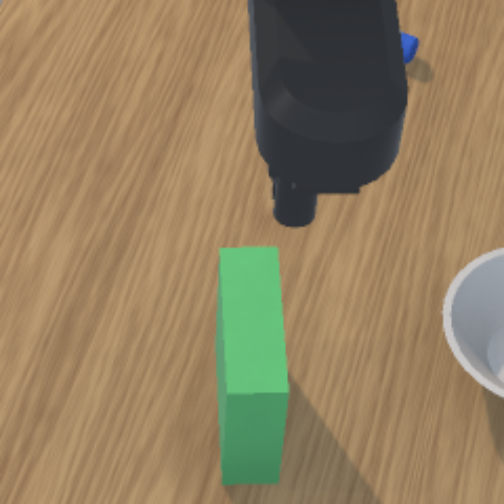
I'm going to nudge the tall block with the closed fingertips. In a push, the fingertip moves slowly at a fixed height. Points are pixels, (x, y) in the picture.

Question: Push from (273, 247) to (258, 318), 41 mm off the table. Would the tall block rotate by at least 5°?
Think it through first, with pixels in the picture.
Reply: In the picture, it goes mostly down.
The center of mass is at (249, 366). Projected to the push's height, it's at (250, 355).
The push's line passes through the center of mass.
Pushing down, through the center of mass, slides it with almost no turn.
Answer: No.
